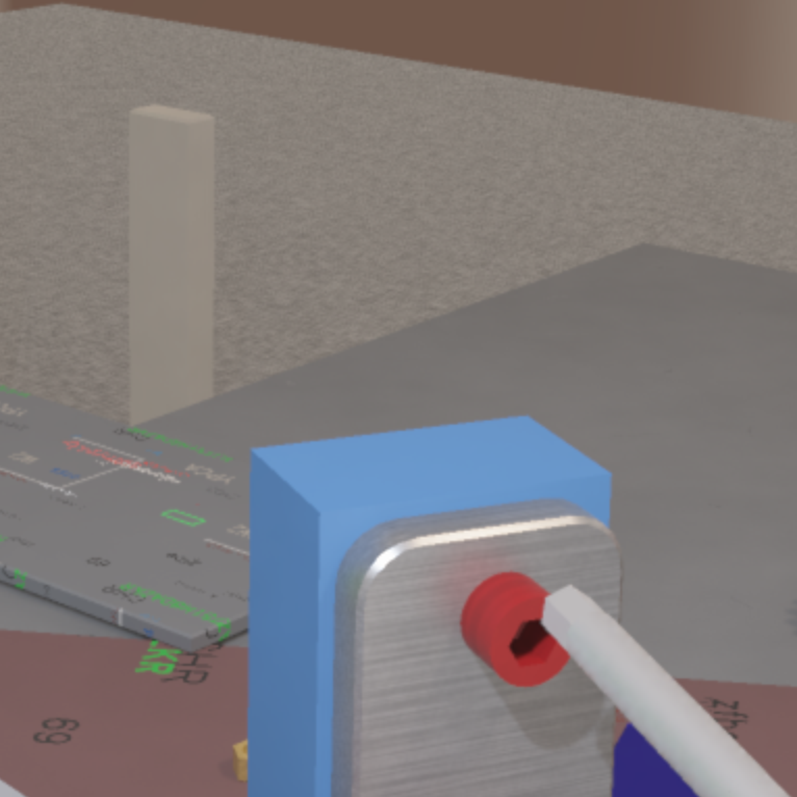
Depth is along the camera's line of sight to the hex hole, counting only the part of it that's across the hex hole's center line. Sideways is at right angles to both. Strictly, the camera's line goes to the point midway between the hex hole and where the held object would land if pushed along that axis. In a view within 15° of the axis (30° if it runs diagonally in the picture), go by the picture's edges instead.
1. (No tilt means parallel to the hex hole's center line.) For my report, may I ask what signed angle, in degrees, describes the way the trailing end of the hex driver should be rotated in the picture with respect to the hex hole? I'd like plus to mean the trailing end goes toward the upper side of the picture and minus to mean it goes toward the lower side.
+4°

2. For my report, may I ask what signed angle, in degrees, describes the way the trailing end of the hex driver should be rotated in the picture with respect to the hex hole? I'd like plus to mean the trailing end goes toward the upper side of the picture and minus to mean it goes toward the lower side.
+4°

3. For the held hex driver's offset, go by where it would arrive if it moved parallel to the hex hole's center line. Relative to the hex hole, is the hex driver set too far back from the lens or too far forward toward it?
Too far forward toward the lens, 5.3 mm.

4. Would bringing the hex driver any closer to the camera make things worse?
Yes

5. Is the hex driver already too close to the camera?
Yes

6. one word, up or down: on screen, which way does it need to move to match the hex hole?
down

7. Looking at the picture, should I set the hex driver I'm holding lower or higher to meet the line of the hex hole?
lower

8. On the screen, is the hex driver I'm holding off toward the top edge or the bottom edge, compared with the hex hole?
top

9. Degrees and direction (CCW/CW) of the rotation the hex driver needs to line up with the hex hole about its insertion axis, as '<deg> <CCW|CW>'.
23 CW

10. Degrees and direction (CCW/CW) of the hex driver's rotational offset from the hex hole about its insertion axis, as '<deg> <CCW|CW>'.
23 CCW

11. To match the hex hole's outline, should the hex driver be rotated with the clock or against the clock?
with

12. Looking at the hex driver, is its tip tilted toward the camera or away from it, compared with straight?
away
